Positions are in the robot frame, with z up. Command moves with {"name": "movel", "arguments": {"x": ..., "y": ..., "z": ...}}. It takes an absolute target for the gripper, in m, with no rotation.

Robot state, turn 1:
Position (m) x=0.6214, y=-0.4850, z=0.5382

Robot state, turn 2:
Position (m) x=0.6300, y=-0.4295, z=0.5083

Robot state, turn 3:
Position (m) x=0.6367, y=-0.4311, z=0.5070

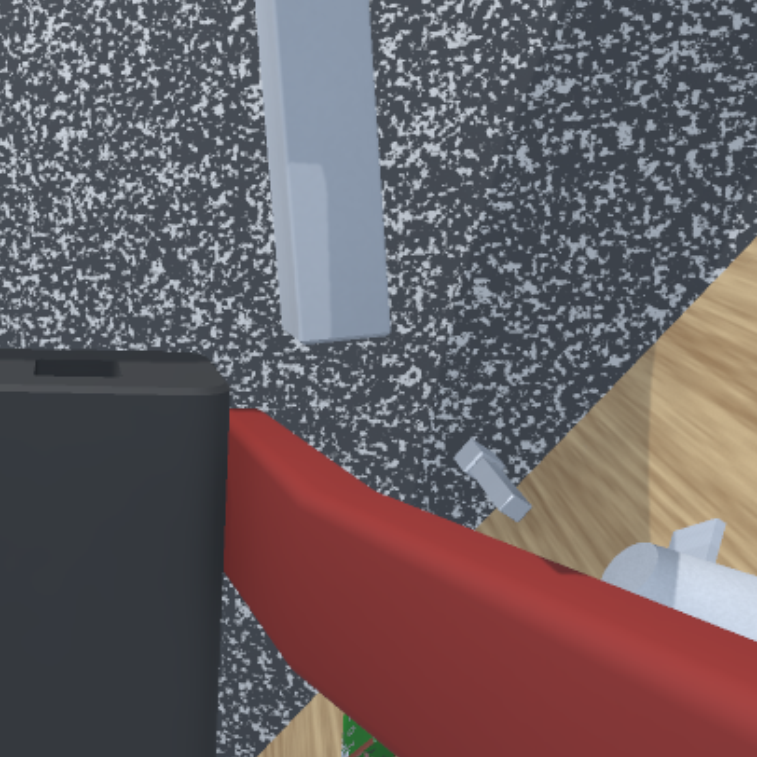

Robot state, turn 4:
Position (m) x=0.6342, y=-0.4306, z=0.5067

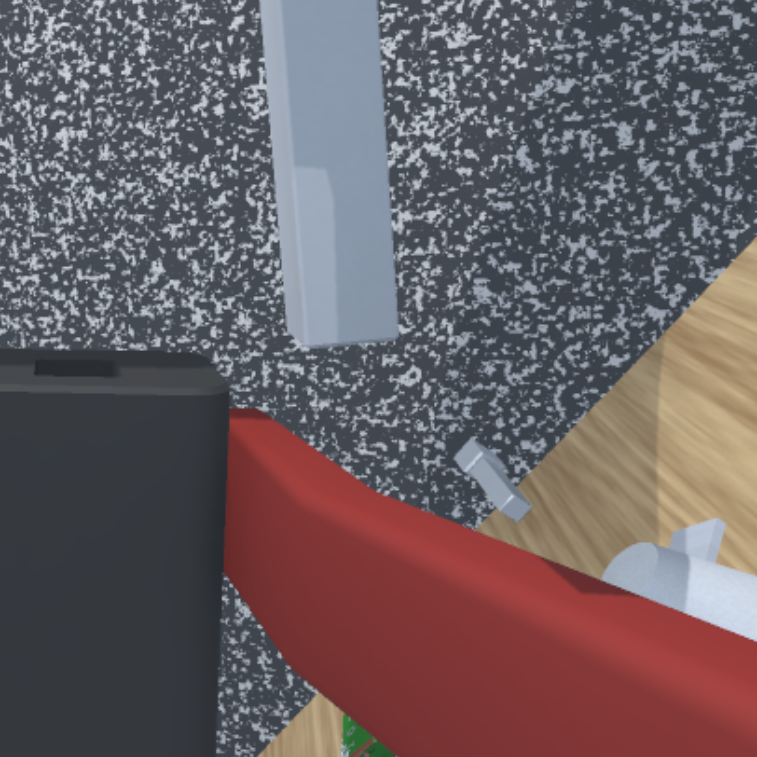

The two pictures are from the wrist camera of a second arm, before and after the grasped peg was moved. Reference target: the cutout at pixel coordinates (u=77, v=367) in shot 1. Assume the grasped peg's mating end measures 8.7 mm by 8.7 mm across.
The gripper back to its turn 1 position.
{"name": "movel", "arguments": {"x": 0.6214, "y": -0.4850, "z": 0.5382}}
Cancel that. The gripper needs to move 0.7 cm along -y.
{"name": "movel", "arguments": {"x": 0.6342, "y": -0.4376, "z": 0.5067}}
